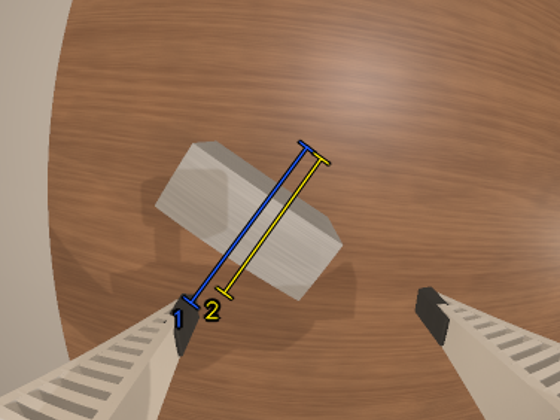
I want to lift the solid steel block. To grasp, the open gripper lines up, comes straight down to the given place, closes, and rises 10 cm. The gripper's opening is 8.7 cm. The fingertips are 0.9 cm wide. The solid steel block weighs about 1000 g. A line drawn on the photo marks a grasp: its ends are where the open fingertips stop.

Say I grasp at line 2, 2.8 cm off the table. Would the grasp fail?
No
